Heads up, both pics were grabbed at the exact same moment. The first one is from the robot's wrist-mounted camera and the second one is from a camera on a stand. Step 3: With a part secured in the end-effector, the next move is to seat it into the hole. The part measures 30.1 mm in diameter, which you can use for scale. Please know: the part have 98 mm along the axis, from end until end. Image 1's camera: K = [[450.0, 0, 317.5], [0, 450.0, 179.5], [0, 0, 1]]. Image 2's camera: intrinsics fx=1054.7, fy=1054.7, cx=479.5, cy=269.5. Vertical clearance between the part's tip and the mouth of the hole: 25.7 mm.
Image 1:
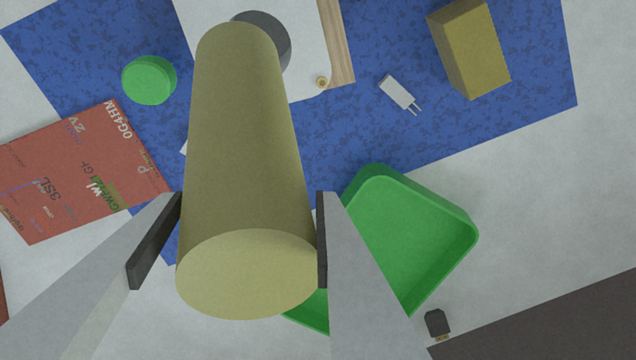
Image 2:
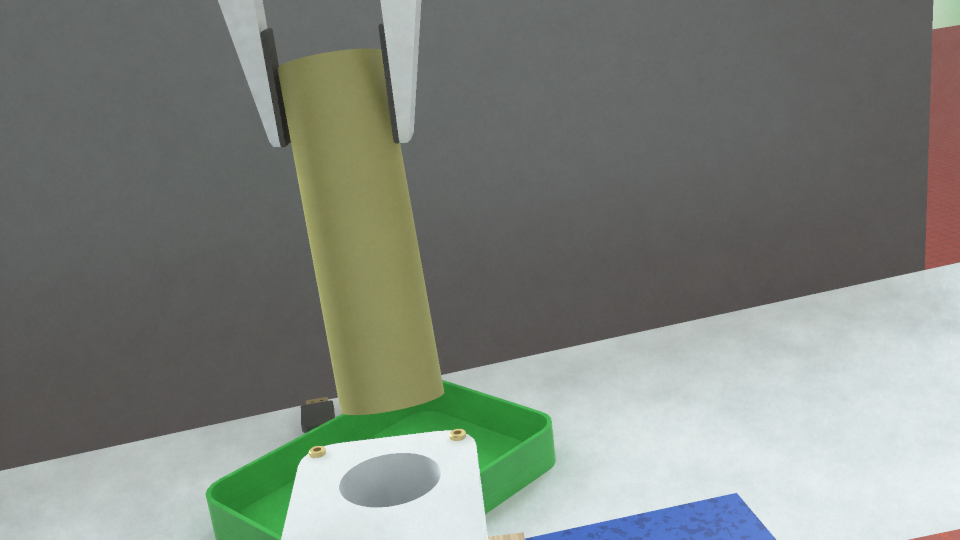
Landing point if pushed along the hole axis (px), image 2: (404, 479)
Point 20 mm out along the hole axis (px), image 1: (251, 58)
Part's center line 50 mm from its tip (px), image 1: (242, 141)
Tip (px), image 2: (392, 401)
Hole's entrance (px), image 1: (255, 48)
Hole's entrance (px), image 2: (390, 478)

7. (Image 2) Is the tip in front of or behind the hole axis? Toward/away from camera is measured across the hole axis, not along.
In front

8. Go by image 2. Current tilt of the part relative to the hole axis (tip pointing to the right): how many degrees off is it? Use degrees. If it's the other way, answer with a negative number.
1.3
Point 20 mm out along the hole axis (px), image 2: (380, 418)
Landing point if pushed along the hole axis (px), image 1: (244, 48)
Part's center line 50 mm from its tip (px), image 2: (361, 229)

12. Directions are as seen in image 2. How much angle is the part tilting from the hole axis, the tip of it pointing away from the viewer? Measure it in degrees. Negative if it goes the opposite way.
-16.1

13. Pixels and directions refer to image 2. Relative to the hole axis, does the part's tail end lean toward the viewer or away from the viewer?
Away
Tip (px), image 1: (237, 61)
